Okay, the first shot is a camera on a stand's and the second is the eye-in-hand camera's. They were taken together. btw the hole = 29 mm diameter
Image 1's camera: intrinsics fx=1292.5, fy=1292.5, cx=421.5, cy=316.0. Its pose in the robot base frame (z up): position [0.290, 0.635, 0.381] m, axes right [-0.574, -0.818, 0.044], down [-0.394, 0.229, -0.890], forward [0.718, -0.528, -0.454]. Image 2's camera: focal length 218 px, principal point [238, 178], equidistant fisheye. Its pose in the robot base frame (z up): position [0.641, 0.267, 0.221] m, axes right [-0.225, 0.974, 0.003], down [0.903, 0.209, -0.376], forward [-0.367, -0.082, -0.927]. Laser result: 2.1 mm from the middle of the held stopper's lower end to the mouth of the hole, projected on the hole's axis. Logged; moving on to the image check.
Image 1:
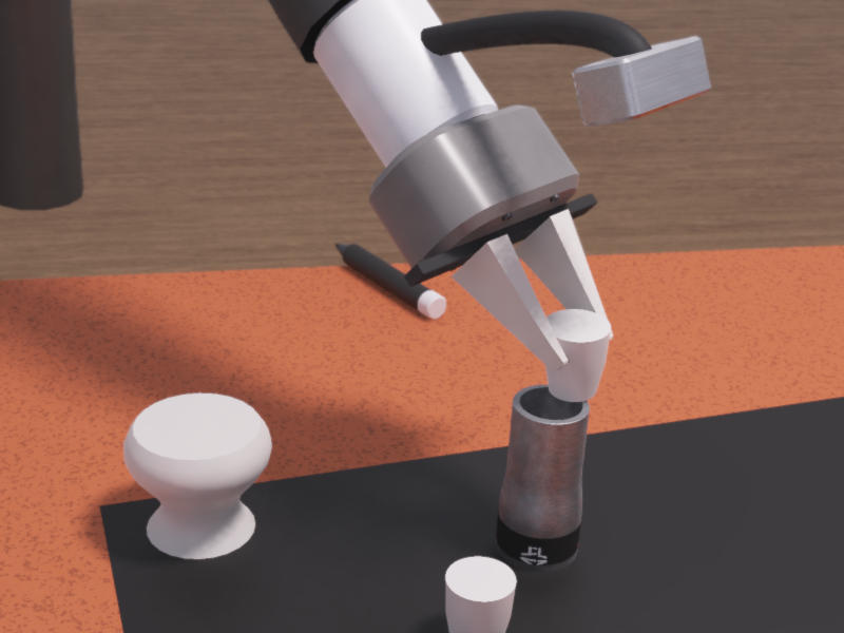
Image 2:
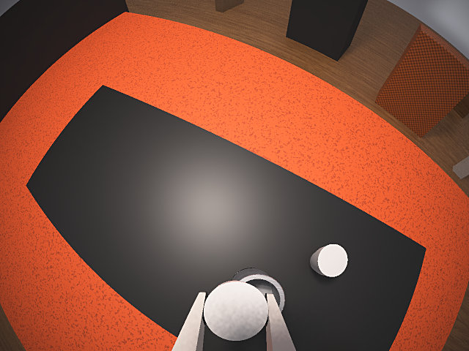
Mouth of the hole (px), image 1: [551, 403]

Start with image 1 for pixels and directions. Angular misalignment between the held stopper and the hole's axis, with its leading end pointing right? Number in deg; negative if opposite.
2
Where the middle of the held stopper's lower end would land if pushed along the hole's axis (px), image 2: [233, 299]

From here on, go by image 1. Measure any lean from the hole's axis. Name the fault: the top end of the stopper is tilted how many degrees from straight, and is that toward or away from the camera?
3 degrees toward the camera
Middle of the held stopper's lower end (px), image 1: [572, 388]

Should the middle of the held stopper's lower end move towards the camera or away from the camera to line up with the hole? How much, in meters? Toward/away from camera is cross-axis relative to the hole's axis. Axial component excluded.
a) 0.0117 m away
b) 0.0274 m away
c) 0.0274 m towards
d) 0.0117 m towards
d

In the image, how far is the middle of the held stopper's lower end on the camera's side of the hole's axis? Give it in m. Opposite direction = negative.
-0.0117
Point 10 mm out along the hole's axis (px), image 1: [553, 384]
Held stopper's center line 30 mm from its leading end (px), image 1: [576, 332]
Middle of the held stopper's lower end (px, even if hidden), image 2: [233, 300]
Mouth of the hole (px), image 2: [257, 300]
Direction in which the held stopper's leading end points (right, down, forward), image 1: [-0.01, 0.87, 0.49]
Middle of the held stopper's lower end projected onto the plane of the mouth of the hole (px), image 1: [572, 392]
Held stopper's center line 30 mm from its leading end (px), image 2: [235, 310]

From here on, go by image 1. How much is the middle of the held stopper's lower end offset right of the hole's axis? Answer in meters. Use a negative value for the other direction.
0.0089

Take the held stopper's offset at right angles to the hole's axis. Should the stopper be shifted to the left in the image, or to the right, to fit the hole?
It should be shifted to the left.
